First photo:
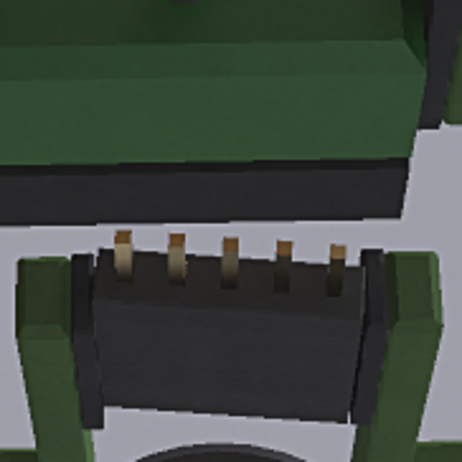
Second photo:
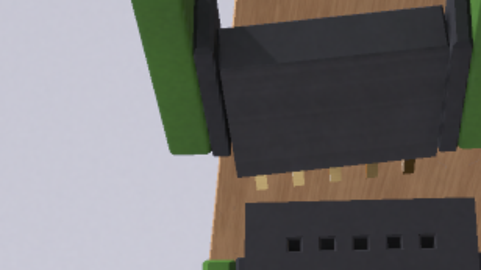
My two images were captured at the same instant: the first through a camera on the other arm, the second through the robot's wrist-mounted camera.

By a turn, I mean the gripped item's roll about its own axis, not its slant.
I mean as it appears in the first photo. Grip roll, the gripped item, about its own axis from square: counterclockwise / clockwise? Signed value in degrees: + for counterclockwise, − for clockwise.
-6
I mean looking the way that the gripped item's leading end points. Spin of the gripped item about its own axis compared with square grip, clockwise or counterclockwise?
Counterclockwise
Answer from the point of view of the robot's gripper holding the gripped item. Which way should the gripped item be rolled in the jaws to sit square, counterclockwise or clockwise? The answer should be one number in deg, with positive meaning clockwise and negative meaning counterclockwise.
6
